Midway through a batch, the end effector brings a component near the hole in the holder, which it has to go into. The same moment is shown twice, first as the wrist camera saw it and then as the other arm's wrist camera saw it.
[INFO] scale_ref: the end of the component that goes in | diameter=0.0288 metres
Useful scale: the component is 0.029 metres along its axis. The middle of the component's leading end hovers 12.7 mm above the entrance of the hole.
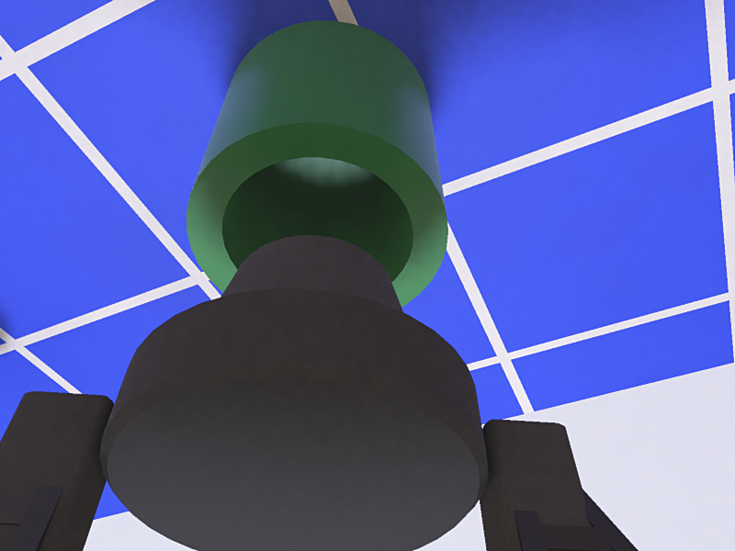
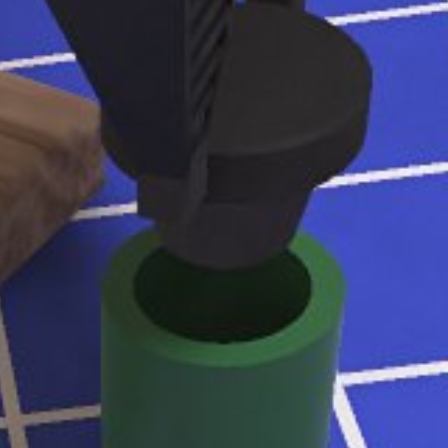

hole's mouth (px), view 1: (318, 239)
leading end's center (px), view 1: (313, 297)
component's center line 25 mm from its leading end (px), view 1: (299, 457)
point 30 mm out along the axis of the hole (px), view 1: (303, 399)
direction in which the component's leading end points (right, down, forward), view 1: [0.00, -0.67, 0.74]
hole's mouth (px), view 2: (221, 285)
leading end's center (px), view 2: (225, 224)
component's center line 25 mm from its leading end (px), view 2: (233, 93)
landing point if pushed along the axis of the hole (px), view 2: (222, 284)
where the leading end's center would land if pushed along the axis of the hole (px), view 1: (319, 240)
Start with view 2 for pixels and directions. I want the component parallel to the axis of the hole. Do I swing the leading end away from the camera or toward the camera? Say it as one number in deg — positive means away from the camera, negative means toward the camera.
0
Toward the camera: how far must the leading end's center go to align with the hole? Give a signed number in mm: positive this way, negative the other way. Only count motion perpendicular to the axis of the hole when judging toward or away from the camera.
0
